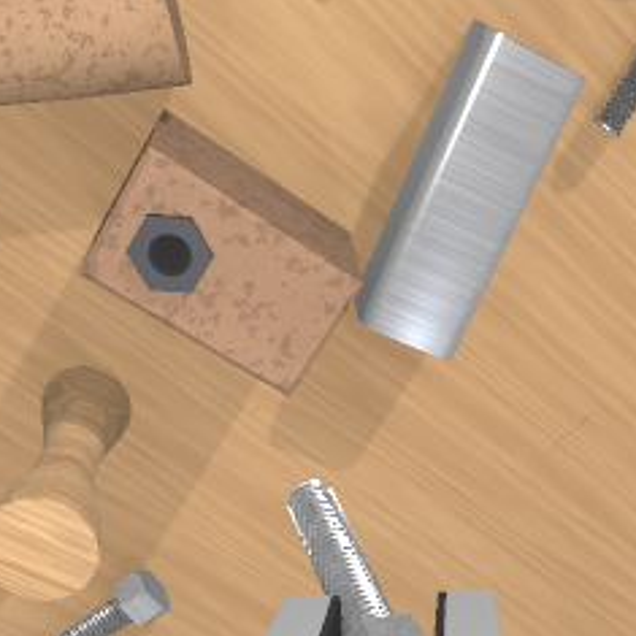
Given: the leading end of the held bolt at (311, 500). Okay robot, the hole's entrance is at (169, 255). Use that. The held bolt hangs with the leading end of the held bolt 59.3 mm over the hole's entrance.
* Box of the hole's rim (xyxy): [147, 233, 191, 276]
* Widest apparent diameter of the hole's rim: 45 px
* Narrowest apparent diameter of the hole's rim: 41 px
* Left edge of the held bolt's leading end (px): (288, 500)
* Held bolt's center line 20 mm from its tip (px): (339, 562)
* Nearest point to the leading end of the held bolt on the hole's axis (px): (144, 357)
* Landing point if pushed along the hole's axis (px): (300, 375)
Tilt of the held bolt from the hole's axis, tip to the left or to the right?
Left
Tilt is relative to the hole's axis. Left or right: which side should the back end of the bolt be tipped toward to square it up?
Left
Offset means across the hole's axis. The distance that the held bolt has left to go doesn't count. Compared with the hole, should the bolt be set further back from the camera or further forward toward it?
Further forward
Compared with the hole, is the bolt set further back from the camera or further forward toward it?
Further back
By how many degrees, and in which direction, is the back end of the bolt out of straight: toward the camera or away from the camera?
2°, away from the camera
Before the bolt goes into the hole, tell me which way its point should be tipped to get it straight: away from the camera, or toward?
Away
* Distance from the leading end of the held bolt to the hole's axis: 34 mm
